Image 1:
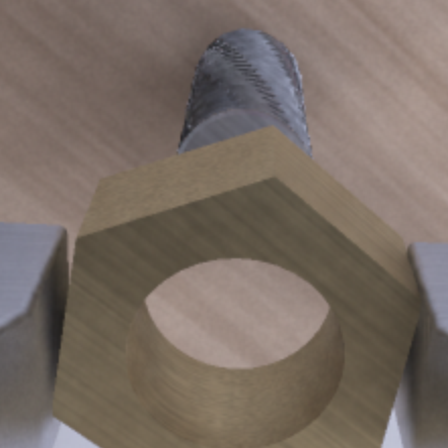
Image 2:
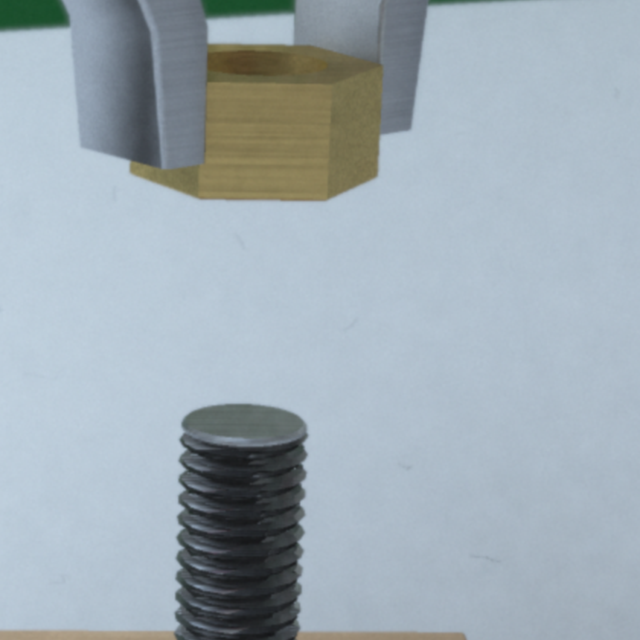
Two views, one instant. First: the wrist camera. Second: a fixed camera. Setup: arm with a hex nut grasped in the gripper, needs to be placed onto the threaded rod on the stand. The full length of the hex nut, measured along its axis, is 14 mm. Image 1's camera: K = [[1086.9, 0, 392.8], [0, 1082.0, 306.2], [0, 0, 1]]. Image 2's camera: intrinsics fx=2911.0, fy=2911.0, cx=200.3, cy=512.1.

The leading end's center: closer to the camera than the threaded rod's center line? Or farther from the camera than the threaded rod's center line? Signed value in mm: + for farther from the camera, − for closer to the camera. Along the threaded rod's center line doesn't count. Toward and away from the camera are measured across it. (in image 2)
0.0
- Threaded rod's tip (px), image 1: [244, 177]
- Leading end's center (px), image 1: [239, 285]
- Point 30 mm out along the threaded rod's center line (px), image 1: [240, 285]
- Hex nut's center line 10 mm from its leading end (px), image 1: [237, 337]
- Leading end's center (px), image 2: [254, 176]
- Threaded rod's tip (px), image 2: [244, 420]
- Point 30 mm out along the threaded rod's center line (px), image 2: [252, 179]
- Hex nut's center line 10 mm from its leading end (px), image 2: [257, 93]
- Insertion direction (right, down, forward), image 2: [-0.03, 0.95, 0.32]
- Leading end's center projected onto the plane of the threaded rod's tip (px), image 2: [245, 421]
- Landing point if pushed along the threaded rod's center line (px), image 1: [243, 176]
